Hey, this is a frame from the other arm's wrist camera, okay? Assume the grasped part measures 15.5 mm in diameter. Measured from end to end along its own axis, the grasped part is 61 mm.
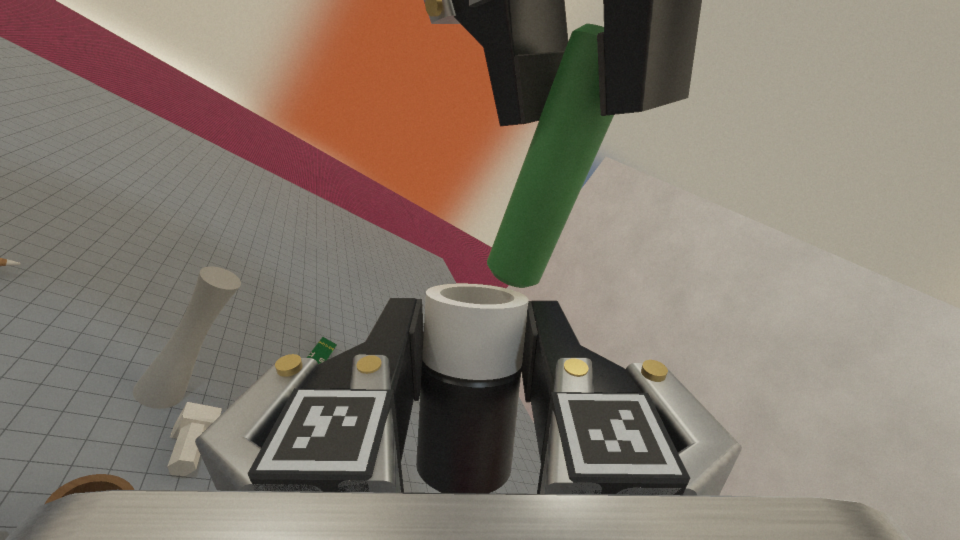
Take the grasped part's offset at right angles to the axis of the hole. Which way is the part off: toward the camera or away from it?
Away from the camera, 9.9 mm.
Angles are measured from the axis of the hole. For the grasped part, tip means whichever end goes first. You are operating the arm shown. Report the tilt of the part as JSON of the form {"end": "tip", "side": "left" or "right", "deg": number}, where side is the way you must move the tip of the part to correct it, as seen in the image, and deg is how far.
{"end": "tip", "side": "right", "deg": 15}
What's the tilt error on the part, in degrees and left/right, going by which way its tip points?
15° left
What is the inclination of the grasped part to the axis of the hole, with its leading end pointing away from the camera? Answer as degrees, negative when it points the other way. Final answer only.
16
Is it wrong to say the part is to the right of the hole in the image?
No
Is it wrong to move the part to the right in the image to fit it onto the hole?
Yes
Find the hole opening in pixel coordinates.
x=477, y=294
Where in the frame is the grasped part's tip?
x=511, y=276
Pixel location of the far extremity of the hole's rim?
x=479, y=287
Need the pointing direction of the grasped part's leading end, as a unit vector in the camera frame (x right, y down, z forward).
[-0.31, 0.85, 0.43]
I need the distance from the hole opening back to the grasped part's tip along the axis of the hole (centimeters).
0.37 cm
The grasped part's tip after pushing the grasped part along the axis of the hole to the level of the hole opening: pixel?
x=509, y=289
